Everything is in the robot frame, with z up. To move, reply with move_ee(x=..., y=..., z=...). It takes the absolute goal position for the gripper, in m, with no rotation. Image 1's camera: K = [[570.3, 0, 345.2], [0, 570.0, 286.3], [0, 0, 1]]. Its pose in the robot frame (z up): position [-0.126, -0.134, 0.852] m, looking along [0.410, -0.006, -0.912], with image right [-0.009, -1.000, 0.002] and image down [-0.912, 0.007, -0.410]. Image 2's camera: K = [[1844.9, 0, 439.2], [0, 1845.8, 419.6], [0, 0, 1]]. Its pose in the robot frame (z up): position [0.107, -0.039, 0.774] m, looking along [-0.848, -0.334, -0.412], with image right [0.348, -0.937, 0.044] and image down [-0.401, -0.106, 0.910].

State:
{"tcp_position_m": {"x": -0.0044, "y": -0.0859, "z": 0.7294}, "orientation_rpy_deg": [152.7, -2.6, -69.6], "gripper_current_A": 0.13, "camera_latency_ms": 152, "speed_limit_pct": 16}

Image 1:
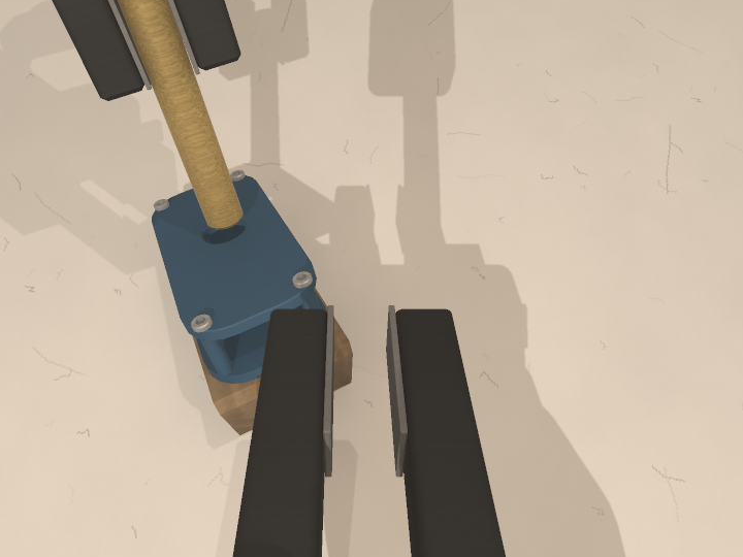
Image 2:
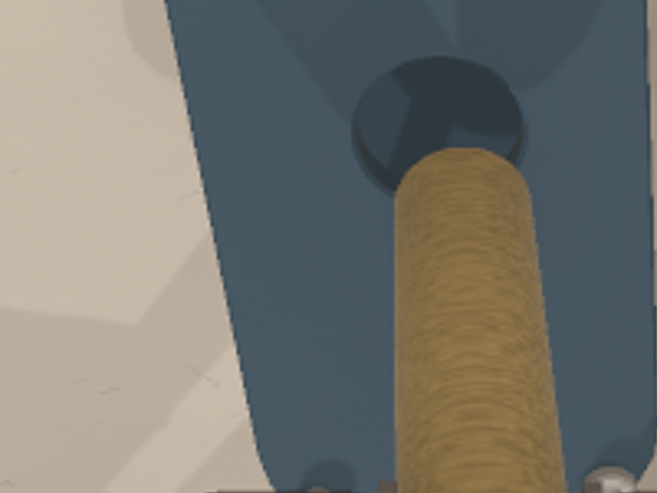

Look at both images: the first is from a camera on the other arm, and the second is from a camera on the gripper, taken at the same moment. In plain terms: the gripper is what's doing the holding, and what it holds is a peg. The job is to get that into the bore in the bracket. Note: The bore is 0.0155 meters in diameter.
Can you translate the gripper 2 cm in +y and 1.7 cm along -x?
move_ee(x=-0.0214, y=-0.0659, z=0.7294)
